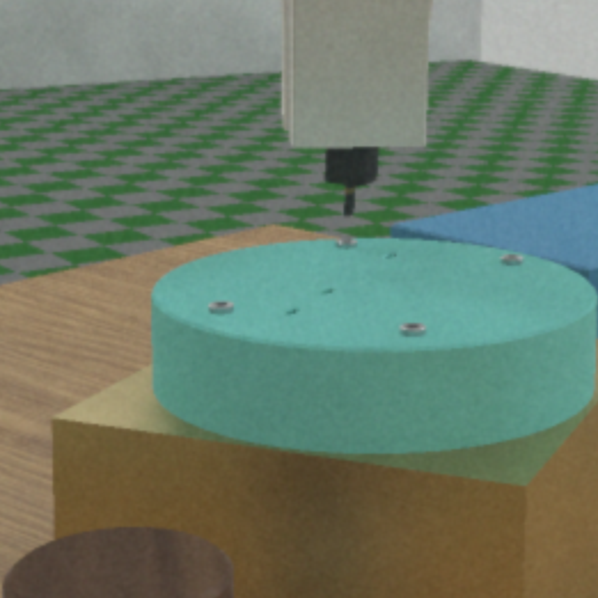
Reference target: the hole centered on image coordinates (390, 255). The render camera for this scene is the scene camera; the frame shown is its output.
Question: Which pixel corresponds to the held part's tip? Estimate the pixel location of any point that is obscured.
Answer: (348, 214)
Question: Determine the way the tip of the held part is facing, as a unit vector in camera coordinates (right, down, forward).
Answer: [-0.07, 0.98, 0.18]
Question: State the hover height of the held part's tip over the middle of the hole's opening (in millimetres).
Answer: 6 mm
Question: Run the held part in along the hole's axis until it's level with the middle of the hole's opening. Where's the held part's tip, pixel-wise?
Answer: (348, 246)
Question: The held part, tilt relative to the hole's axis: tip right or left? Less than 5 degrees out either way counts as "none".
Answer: none
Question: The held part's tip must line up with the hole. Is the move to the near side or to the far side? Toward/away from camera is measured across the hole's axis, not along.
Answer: near side
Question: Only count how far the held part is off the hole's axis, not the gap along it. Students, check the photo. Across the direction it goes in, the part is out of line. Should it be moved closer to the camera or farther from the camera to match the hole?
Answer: Closer
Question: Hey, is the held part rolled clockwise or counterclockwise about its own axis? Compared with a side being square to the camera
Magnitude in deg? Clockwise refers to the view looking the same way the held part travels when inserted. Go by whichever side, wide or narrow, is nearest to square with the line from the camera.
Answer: Unclear from this view: somewhere between 40 degrees clockwise and 15 degrees counterclockwise. I'd look again from closer, or from another side.
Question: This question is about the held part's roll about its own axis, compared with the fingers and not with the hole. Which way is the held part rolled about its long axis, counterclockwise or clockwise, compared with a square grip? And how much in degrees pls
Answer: Unclear from this view: somewhere between 63 degrees clockwise and 8 degrees clockwise. I'd look again from closer, or from another side.
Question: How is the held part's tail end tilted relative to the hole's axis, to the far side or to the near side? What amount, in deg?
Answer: Can't tell exactly from this view: somewhere between 24 degrees to the near side and 5 degrees to the far side. A closer look or another angle would help.
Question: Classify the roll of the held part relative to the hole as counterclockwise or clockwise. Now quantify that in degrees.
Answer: Unclear from this view: probably between 26 degrees clockwise and 29 degrees counterclockwise. A closer look or another angle would help.
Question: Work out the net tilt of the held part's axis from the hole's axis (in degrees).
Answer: 3 degrees
